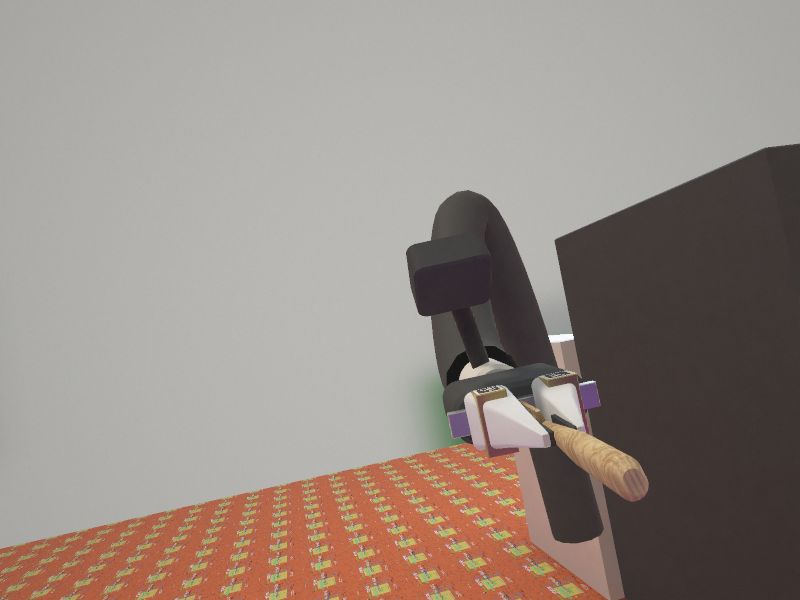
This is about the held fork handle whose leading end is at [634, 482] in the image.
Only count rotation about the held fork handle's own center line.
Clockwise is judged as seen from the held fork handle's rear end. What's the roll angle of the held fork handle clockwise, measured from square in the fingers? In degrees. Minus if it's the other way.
15

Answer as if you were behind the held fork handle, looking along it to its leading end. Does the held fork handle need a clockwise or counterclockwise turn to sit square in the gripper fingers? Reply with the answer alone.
counterclockwise

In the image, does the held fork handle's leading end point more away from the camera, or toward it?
toward

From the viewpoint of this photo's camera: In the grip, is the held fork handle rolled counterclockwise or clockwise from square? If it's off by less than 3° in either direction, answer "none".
counterclockwise
